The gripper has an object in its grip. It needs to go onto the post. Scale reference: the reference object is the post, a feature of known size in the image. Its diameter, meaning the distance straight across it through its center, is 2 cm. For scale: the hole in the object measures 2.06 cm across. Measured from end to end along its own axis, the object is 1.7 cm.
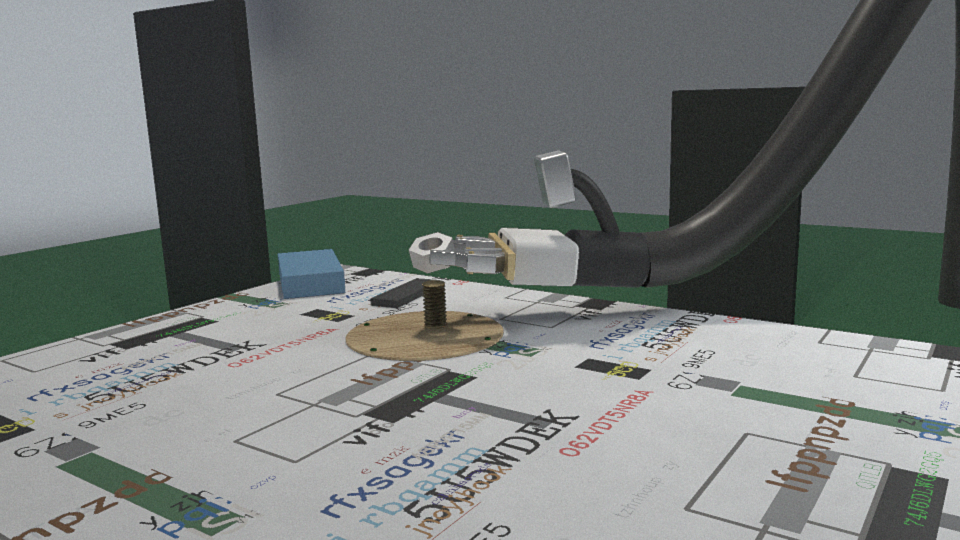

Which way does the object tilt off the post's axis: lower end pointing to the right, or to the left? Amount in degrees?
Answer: right, 10 deg

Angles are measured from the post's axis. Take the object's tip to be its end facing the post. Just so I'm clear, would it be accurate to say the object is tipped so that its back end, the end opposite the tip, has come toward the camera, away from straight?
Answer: Yes

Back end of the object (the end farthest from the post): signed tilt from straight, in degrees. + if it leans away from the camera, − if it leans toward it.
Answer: -18°

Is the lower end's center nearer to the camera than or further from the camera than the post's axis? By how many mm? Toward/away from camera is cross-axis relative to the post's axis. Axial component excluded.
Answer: Unclear from this view: probably between 5.0 mm nearer and 10.0 mm further. A closer look or another angle would help.
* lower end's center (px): [434, 261]
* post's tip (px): [433, 282]
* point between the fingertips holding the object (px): [428, 251]
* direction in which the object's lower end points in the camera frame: [0.18, 0.84, 0.51]
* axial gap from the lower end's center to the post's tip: 17.2 mm
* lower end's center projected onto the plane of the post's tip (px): [435, 281]
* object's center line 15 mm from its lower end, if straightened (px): [434, 243]
